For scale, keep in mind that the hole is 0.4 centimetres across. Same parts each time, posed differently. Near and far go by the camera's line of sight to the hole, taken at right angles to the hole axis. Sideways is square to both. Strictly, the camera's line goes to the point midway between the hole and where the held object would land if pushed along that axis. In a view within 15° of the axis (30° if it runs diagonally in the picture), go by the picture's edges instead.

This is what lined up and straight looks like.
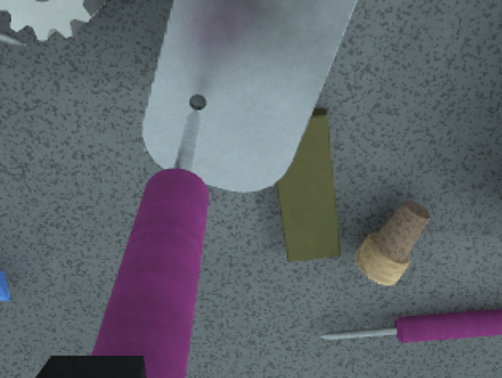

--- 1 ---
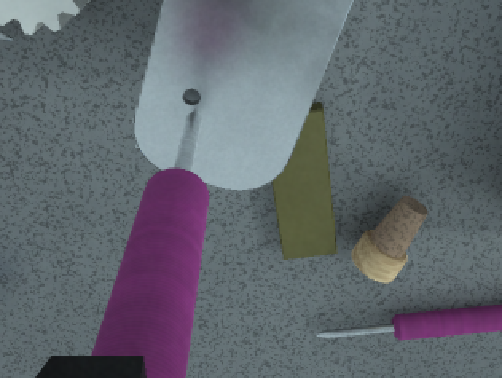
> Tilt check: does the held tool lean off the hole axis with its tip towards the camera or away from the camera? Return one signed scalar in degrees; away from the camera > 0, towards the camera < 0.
0

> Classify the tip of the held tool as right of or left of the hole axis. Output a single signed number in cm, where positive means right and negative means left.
0.2
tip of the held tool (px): (196, 110)
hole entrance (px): (191, 97)
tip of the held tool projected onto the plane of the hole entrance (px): (196, 109)

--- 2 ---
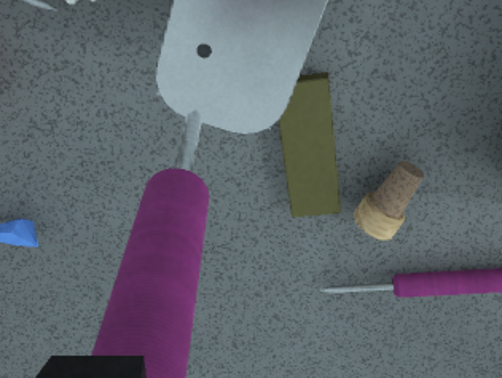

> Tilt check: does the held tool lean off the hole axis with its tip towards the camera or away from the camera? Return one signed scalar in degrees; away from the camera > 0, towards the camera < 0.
2

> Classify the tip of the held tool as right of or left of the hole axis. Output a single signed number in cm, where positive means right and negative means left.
0.3
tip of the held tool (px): (196, 110)
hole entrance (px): (204, 50)
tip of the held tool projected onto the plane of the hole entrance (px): (210, 64)

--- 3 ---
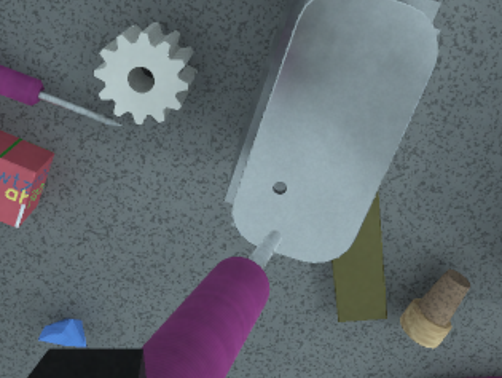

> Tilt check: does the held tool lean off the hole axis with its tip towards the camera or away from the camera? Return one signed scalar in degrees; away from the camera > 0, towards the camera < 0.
14

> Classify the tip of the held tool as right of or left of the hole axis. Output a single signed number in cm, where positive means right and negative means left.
0.0
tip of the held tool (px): (278, 231)
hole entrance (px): (279, 188)
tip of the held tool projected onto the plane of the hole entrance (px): (281, 179)

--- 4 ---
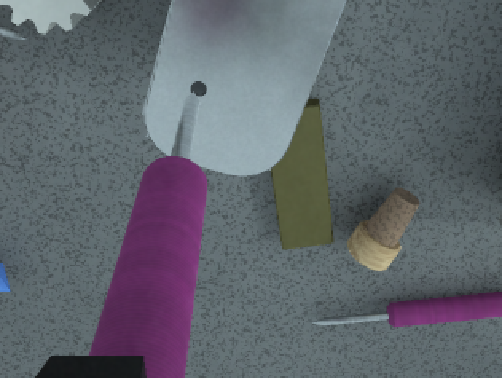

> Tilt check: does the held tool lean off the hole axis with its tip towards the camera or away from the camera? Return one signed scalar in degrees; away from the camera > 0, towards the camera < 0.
-3

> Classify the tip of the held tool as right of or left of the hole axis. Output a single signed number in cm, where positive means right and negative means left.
-0.1
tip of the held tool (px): (193, 93)
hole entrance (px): (198, 89)
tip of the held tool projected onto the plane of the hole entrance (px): (197, 74)

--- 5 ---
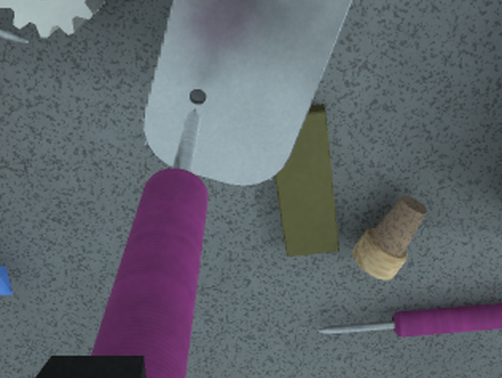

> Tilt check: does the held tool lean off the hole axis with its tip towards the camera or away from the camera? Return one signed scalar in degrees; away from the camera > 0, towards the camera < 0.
0

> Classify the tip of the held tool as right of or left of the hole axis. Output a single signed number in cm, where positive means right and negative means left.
0.0
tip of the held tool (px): (194, 110)
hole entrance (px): (197, 96)
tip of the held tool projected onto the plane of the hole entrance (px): (197, 96)

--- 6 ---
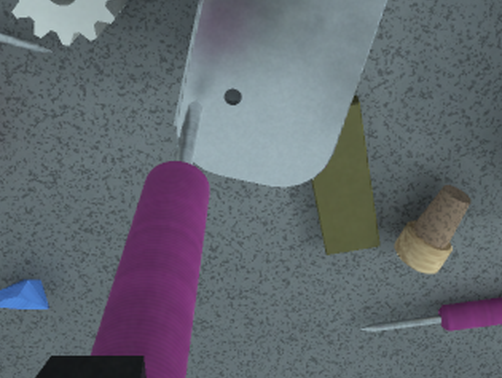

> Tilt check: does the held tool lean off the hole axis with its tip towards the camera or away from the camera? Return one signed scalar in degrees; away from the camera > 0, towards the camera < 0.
-1

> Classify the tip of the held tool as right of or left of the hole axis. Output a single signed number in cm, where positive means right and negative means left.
-0.8
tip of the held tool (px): (196, 99)
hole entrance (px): (232, 97)
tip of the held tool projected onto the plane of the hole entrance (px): (197, 98)
